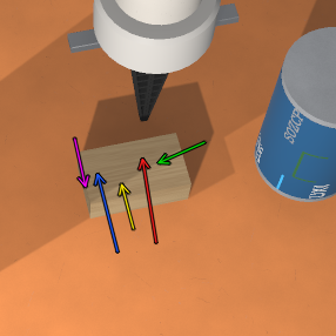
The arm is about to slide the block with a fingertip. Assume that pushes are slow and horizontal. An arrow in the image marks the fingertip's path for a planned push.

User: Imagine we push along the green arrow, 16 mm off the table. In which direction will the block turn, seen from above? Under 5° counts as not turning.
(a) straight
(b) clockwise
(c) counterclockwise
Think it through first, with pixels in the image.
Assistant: The push goes from (204, 142) to (158, 162).
In the image, it goes mostly left.
The center of mass is at (133, 175).
The push's line passes through the center of mass.
Pushing left, through the center of mass, slides it with almost no turn.
Answer: a
